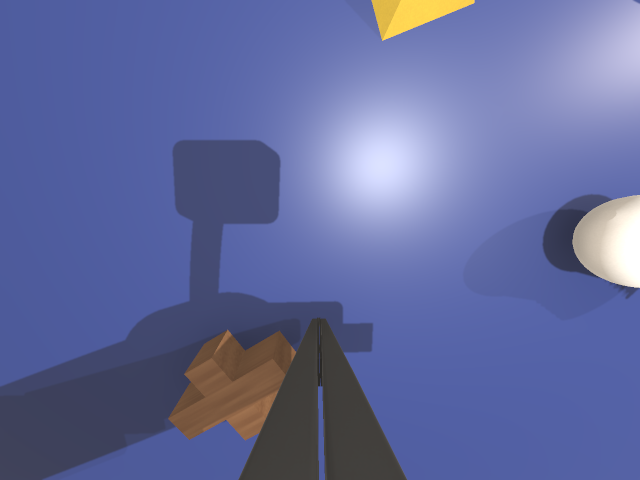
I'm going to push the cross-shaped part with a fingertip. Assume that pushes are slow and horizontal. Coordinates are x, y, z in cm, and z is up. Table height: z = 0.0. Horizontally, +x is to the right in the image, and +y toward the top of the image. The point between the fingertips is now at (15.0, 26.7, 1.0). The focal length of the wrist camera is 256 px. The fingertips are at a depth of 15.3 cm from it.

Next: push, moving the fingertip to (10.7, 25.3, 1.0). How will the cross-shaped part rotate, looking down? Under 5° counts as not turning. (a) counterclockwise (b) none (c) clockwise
a
